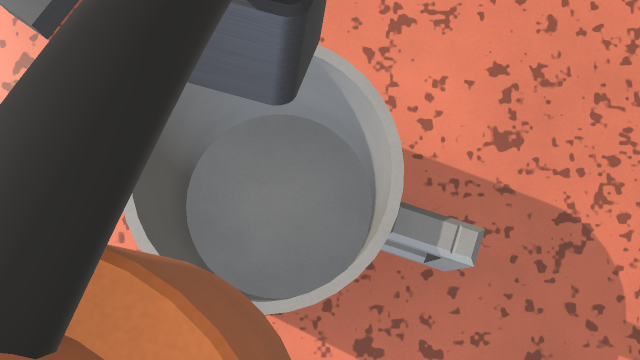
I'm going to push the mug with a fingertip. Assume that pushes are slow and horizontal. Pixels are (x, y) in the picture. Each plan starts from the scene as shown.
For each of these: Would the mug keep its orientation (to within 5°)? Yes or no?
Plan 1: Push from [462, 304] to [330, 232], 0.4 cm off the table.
Yes
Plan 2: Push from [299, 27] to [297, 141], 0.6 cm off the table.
Yes
